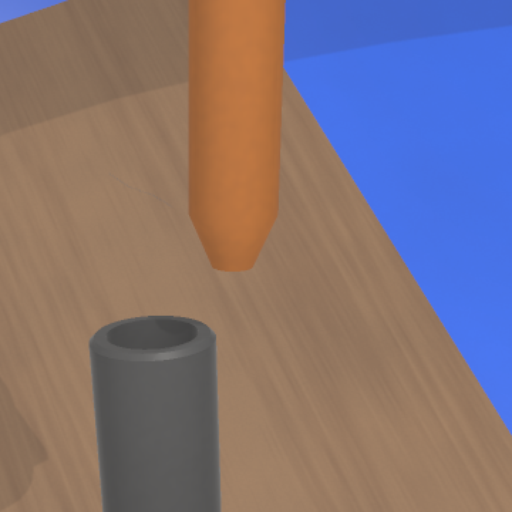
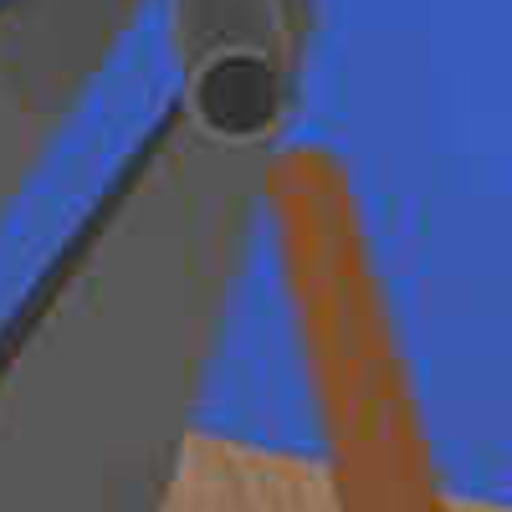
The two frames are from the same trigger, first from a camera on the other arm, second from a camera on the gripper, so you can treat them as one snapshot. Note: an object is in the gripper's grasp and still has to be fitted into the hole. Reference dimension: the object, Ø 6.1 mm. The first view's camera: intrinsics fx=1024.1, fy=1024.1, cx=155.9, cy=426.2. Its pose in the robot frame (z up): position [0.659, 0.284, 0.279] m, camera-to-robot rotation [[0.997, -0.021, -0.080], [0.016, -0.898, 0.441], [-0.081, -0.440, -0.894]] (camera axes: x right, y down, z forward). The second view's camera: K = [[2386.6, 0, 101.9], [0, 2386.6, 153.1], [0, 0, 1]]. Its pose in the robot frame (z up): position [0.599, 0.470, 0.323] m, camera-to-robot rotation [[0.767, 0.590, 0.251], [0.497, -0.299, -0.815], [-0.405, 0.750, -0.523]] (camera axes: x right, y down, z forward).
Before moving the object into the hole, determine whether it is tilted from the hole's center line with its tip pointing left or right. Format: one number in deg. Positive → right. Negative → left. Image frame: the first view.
-2
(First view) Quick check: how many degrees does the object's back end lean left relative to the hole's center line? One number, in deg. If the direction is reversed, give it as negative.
-2
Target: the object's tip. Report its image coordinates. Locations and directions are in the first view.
[232, 266]
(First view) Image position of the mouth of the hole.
[152, 333]
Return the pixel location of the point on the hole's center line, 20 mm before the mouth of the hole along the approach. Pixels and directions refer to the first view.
[135, 38]
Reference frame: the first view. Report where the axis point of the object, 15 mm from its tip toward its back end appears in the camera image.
[236, 36]
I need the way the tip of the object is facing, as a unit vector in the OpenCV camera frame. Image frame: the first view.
[0.01, 0.91, 0.41]
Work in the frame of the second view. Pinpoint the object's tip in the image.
[298, 163]
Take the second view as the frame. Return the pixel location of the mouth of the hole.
[238, 95]
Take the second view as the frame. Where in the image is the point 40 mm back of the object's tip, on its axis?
[368, 423]
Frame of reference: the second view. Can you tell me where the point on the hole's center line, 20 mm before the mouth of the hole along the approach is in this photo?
[255, 196]
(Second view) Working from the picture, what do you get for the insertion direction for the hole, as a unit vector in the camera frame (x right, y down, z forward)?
[-0.01, -0.38, 0.92]
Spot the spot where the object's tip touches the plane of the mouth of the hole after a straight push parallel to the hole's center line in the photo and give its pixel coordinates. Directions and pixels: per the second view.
[293, 140]
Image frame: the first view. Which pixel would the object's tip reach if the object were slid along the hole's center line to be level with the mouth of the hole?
[233, 332]
